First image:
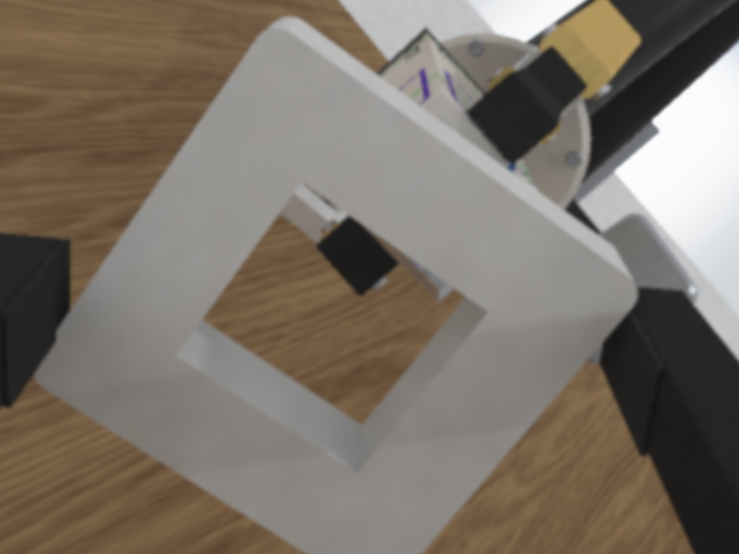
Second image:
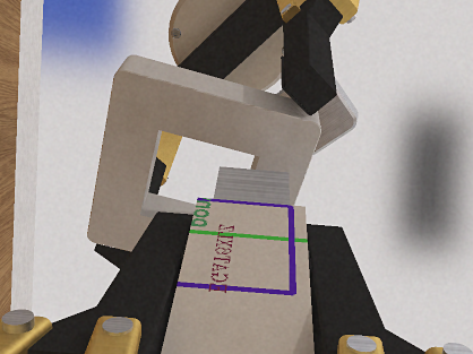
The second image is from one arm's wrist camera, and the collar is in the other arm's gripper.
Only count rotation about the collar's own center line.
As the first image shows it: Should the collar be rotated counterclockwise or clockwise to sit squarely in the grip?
counterclockwise
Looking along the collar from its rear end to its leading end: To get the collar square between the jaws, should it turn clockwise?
no
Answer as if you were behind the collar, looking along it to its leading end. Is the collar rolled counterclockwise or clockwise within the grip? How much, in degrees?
clockwise, 30.5°
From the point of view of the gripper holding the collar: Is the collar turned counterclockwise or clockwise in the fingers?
clockwise
